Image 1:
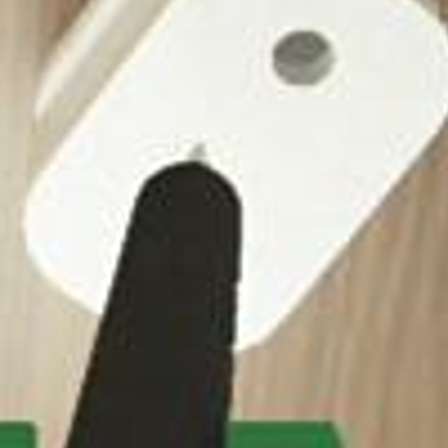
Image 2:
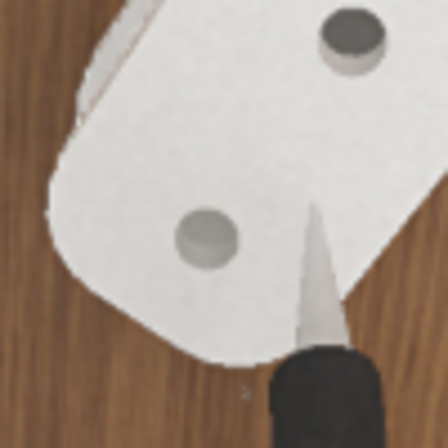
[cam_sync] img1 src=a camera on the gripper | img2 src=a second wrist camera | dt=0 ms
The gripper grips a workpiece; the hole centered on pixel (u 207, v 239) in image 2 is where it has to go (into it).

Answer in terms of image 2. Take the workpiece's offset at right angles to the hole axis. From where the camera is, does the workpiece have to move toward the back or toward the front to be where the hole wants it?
back

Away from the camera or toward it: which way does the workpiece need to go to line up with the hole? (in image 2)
away

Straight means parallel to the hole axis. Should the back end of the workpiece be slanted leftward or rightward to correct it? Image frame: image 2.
It should be slanted leftward.

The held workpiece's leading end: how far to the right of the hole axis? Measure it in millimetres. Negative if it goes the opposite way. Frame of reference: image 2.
10

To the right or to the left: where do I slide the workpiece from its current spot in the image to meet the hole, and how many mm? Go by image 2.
To the left, 10 mm

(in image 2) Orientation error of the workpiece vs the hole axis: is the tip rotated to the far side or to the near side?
near side

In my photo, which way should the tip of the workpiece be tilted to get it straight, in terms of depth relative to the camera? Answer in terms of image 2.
Away from the camera
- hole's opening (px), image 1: [302, 58]
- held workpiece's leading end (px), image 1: [200, 146]
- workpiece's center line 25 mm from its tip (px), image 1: [188, 215]
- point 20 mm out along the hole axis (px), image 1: [321, 150]
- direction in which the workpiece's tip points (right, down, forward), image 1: [0.08, -0.06, 1.00]
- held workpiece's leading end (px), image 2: [313, 207]
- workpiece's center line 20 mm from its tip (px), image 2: [322, 347]
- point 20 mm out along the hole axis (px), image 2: [191, 331]
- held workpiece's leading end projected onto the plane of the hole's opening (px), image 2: [315, 179]
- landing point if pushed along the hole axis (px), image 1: [197, 116]

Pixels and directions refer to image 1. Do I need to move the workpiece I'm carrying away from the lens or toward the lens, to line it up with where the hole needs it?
I need to move it toward the lens.

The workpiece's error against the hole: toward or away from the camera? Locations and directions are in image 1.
Away
